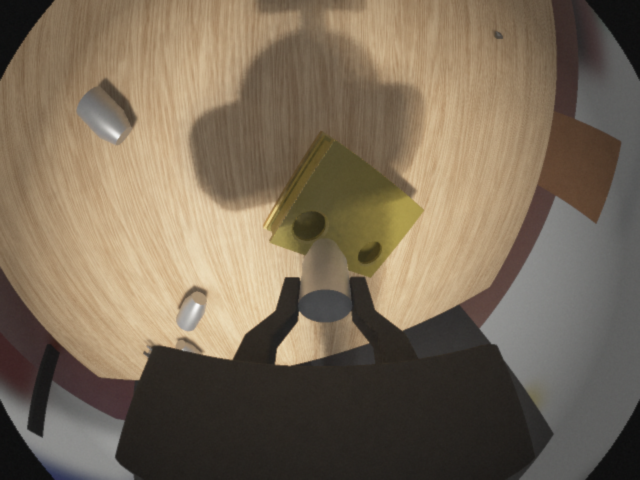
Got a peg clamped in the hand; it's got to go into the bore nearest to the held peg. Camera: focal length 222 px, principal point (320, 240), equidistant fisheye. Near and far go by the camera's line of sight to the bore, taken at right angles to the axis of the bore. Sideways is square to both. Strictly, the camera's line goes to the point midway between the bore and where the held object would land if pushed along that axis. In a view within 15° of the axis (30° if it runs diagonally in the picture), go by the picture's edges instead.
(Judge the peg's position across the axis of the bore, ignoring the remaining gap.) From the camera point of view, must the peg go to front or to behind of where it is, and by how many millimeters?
To behind, 5 mm

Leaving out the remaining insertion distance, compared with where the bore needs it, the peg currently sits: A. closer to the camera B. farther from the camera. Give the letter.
A

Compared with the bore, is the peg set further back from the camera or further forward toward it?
Further forward

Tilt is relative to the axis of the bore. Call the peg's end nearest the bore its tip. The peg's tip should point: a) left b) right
a

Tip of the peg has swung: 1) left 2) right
2

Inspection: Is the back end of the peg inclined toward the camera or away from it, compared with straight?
The back end is inclined 8° toward the camera.

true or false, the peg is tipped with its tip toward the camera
false

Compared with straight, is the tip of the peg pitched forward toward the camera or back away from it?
The tip is pitched back away from the camera.
